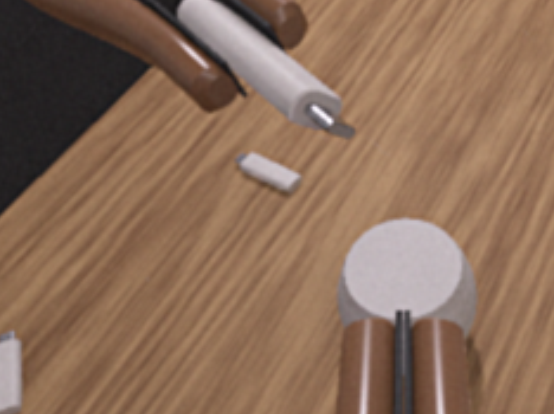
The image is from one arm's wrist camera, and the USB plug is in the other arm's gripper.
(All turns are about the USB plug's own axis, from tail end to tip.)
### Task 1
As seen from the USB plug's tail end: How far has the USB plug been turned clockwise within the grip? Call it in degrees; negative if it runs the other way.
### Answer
26

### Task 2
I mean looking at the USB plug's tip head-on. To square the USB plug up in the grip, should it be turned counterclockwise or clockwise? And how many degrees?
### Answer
clockwise, 26 degrees
